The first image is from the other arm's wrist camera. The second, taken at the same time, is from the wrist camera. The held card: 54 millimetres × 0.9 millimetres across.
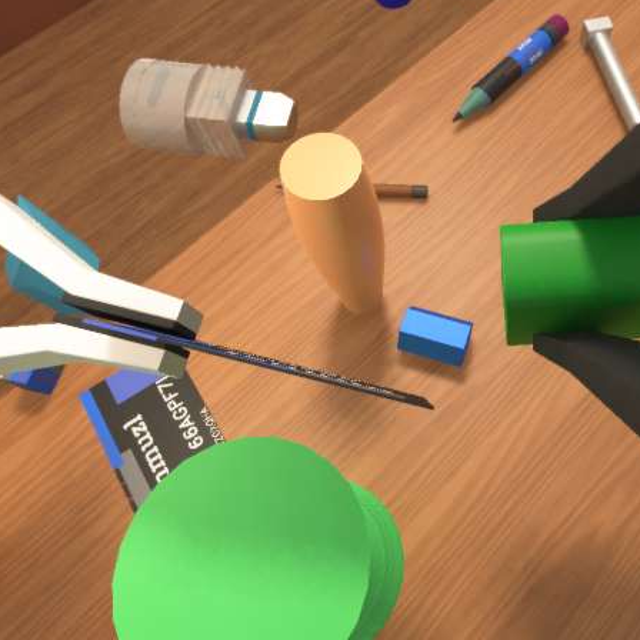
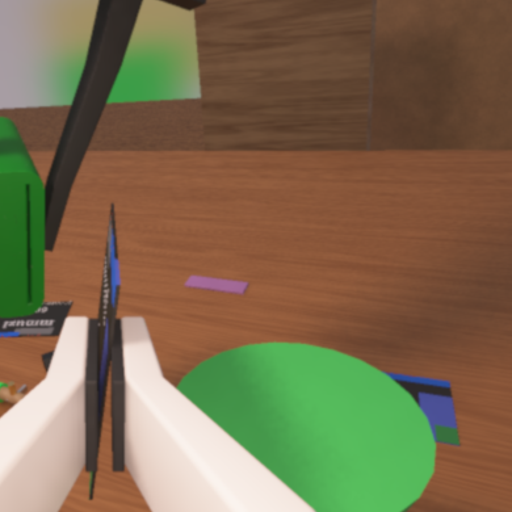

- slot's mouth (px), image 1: (504, 311)
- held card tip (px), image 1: (428, 402)
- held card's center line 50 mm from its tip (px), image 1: (257, 359)
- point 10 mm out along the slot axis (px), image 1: (470, 314)
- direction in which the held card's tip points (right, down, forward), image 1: [0.97, 0.25, 0.05]
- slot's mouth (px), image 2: (29, 247)
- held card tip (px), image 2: (104, 271)
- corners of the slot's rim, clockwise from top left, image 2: (26, 187), (29, 187), (31, 301), (28, 301)
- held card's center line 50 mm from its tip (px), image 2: (104, 328)
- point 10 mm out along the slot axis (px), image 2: (33, 259)
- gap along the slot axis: 23.7 mm
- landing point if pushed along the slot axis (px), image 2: (89, 243)
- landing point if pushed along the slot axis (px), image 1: (510, 398)
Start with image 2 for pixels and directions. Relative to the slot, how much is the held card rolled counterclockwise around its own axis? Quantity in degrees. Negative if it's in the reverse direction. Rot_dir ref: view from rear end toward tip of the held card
-5
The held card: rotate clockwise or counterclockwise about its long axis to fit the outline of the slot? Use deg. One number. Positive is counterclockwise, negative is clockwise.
5
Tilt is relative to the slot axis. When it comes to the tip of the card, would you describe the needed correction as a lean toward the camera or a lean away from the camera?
Toward
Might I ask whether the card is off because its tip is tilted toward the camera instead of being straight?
No
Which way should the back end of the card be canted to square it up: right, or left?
It should be canted right.
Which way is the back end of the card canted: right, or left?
It's canted left.
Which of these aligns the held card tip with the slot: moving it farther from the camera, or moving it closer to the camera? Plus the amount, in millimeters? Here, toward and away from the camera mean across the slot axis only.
closer, 9.4 mm
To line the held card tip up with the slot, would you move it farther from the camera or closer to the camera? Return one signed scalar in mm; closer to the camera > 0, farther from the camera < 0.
9.4
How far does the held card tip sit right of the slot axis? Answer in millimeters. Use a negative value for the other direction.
23.2
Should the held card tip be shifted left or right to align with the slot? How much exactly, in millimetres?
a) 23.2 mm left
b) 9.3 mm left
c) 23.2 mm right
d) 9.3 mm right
a
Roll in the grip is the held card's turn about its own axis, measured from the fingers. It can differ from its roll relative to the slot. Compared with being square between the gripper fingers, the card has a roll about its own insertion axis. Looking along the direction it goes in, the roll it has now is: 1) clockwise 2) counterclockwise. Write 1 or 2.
1
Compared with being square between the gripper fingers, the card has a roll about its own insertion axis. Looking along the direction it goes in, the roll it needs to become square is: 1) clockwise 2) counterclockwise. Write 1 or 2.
2
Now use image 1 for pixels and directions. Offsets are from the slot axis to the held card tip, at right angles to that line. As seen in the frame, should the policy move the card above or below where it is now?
Above
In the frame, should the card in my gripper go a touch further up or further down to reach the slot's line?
up
